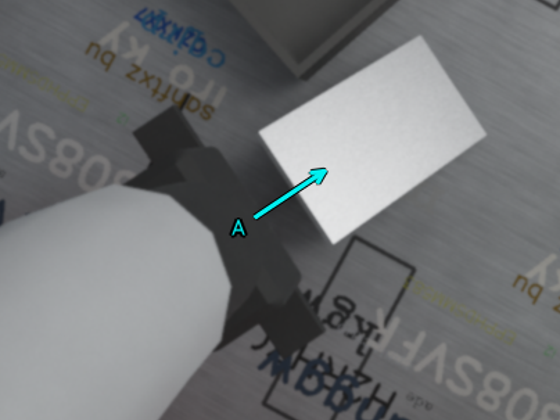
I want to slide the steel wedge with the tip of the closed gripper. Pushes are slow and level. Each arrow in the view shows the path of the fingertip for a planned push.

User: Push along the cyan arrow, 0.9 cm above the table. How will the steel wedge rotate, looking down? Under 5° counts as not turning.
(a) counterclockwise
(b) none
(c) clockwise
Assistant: b
